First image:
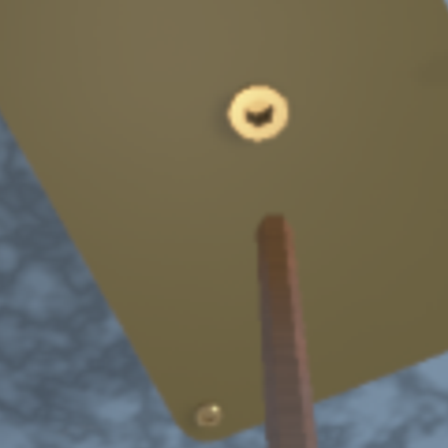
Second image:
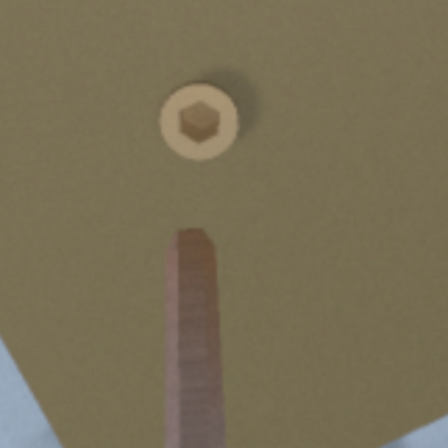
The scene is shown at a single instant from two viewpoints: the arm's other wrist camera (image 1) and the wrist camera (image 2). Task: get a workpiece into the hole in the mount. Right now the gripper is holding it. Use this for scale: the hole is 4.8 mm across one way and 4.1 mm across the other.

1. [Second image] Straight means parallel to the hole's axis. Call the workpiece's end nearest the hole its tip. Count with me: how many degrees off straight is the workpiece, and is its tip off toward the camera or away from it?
7 degrees, toward the camera.

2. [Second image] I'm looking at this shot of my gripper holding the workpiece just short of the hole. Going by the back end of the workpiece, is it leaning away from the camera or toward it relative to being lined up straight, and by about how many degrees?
Away from the camera, 7°

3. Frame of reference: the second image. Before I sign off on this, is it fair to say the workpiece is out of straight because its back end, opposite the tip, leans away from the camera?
Yes

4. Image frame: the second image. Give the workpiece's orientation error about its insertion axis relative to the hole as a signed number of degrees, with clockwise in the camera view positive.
24°

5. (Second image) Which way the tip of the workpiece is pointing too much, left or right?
It points too much to the left.

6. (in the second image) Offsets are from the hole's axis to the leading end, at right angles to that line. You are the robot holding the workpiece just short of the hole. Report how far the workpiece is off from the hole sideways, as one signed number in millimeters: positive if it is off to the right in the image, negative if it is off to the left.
+1 mm

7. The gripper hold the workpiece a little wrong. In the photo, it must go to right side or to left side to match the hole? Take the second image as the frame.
Left side
